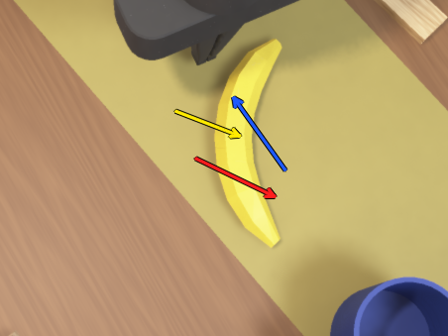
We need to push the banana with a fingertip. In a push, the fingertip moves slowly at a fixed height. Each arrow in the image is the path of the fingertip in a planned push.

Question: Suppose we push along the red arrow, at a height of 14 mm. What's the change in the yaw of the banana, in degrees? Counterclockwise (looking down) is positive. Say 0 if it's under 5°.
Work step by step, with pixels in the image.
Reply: The push goes from (196, 158) to (274, 196).
In the image, it goes mostly right.
The center of mass is at (243, 137).
The push's line passes below the center of mass.
Pushing right, below the center of mass, turns it counterclockwise.
Answer: 29
